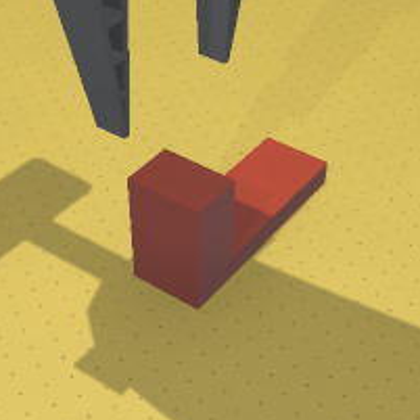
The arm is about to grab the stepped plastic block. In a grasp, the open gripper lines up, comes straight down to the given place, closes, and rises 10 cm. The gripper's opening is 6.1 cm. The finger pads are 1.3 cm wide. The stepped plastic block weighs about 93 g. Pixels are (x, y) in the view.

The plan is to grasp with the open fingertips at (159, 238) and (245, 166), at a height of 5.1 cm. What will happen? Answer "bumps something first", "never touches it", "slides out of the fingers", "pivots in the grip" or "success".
success
